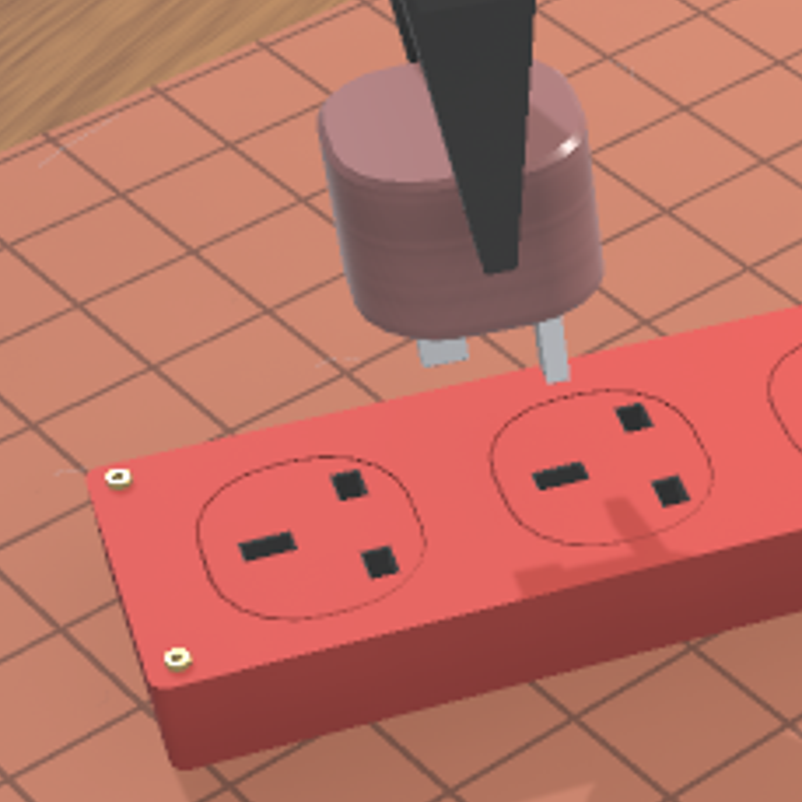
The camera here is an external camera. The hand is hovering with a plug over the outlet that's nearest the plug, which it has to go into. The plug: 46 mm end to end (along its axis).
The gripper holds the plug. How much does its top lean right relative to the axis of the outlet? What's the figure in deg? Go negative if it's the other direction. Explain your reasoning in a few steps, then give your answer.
Tip at (487, 350)
20 mm back along its center line: (471, 252)
If it were straight, that would be at (473, 256)
The difference has a component of 1.7 px left
At about 5.99 px/mm, that's 1.7 / 5.99 = 0.3 mm
Its top leans asin(0.3 / 20) = 1° that way, so its tip points right
=> -1
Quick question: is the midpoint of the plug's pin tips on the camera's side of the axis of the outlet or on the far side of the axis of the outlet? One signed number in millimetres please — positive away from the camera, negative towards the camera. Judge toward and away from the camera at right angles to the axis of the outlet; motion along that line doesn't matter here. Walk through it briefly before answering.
Tip at (487, 350), outlet at (600, 466)
Gap along the axis ≈ 23.4 mm
Pushed straight in, it lands at (501, 454)
Its miss has a component of 21.6 px away from the camera
Scale that way ≈ 3.58 px/mm
Offset = 21.6 / 3.58 = 6.0 mm
=> 6.0
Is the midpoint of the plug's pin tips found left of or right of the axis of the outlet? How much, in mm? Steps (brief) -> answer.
Tip at (487, 350), outlet at (600, 466)
Gap along the axis ≈ 23.4 mm
Pushed straight in, it lands at (501, 454)
Its miss has a component of 97.2 px left
Scale that way ≈ 5.66 px/mm
Offset = 97.2 / 5.66 = 17.2 mm
=> left, 17.2 mm
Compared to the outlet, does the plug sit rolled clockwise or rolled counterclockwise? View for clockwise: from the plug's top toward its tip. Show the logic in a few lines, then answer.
Across its tip, its midline runs from (421, 363) to (552, 337)
Matched to the outlet, that would run from (422, 365) to (551, 336)
So it's rolled about 3° clockwise
=> clockwise
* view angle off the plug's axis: 57°
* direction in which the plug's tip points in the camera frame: [0.00, 0.74, 0.67]
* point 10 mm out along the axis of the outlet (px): (596, 422)
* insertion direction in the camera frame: [-0.03, 0.69, 0.72]
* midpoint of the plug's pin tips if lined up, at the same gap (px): (589, 362)
